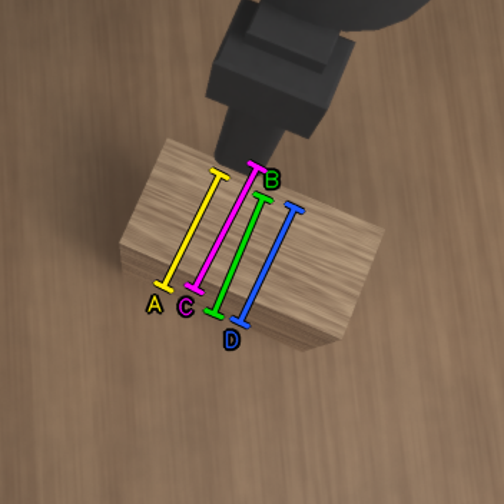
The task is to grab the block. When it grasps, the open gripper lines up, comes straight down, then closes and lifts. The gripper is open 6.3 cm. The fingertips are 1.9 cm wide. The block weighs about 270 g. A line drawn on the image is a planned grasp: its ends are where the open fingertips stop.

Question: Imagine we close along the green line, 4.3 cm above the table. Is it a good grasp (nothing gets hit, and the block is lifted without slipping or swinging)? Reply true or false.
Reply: true
